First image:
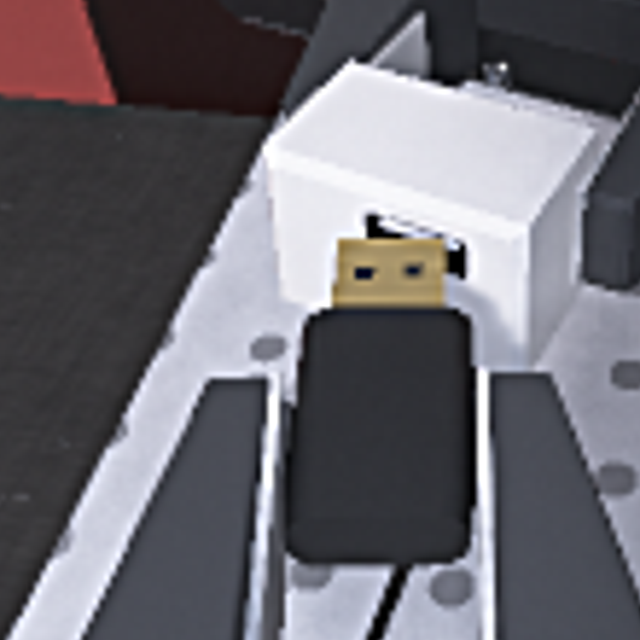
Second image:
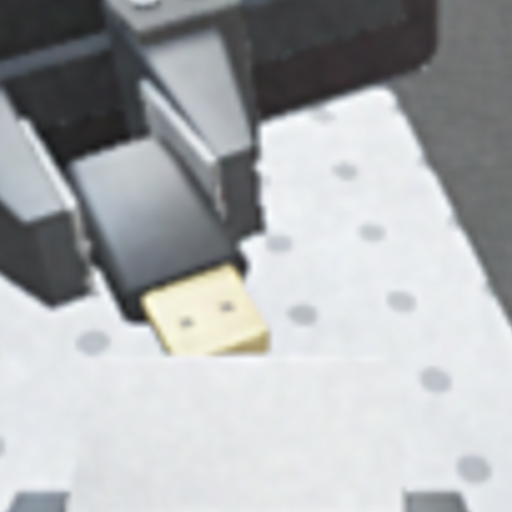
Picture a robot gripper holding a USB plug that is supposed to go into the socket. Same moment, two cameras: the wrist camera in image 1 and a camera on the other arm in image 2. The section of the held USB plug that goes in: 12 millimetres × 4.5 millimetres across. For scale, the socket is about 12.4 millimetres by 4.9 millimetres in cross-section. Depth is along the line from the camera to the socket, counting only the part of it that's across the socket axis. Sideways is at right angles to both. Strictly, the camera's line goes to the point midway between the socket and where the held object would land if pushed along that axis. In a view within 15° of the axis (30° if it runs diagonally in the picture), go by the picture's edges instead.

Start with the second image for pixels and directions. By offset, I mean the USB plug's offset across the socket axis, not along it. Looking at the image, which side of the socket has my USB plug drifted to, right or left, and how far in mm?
Right, 1 mm
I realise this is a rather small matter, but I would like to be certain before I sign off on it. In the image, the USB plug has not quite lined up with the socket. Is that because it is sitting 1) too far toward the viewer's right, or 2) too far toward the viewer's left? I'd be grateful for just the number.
1
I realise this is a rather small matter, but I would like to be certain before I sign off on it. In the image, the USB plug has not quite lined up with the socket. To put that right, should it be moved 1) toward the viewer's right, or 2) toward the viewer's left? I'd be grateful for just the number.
2
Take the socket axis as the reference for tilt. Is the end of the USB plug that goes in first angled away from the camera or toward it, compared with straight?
toward
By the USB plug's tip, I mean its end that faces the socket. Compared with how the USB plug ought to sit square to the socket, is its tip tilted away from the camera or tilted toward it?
Toward it
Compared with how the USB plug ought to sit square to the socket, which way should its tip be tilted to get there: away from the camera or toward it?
Away from the camera
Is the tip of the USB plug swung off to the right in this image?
Yes.
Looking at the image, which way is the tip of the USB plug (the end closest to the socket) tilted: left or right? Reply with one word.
right
